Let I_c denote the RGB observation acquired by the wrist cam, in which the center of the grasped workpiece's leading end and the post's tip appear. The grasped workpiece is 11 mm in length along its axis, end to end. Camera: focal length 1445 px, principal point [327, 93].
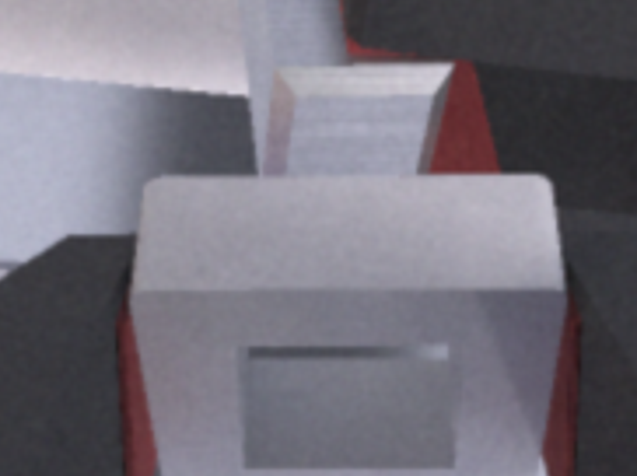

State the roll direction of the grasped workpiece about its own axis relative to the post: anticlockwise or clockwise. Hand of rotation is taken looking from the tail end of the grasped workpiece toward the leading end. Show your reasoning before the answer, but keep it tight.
Across its leading end, its midline runs from [161, 299] to [534, 297]
Matched to the post, that would run from [160, 285] to [531, 311]
So it's rolled about 7° anticlockwise
Answer: anticlockwise
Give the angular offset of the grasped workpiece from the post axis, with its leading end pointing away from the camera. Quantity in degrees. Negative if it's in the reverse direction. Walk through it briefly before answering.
If it were straight, the grasped workpiece would be seen about 54° from end-on
It's seen about 53° from end-on
Its tail end leans 54 - 53 = 1° nearer to the camera, so its leading end points further from the camera
Answer: 1
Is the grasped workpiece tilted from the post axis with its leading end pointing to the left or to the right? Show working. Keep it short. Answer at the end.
Leading end at [347, 298]
10 mm back along its center line: [348, 398]
If it were straight, that would be at [364, 397]
The difference has a component of 15.5 px to the left
At about 12.38 px/mm, that's 15.5 / 12.38 = 1.3 mm
Its tail end leans asin(1.3 / 10) = 7° that way, so its leading end points to the right
Answer: right
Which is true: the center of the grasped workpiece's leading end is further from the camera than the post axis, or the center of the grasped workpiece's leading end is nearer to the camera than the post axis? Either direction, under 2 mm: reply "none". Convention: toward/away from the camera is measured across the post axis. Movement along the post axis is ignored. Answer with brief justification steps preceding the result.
Leading end at [347, 298], post at [356, 143]
Gap along the axis ≈ 20.5 mm
Pushed straight on, it lands at [319, 126]
Its miss has a component of 23.9 px nearer to the camera
Scale that way ≈ 7.05 px/mm
Offset = 23.9 / 7.05 = 3.4 mm
Answer: nearer
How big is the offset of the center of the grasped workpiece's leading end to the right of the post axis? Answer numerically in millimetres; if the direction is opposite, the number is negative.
-3.2
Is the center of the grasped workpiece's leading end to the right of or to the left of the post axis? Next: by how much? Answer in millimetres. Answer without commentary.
left, 3.2 mm
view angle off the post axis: 48°
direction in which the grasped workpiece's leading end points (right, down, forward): [0.00, -0.71, 0.71]
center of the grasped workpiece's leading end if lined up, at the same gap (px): [388, 314]
